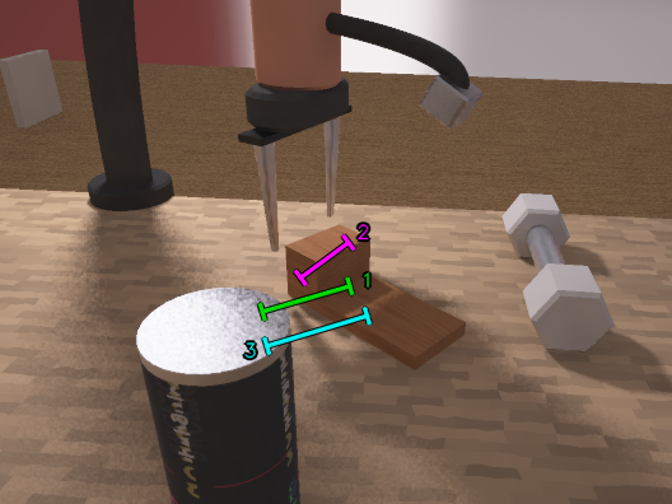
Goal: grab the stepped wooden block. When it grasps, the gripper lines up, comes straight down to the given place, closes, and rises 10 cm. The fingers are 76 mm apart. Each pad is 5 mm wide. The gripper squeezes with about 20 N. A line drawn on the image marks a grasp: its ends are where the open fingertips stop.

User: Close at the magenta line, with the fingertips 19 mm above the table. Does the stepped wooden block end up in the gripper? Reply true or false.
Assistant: false
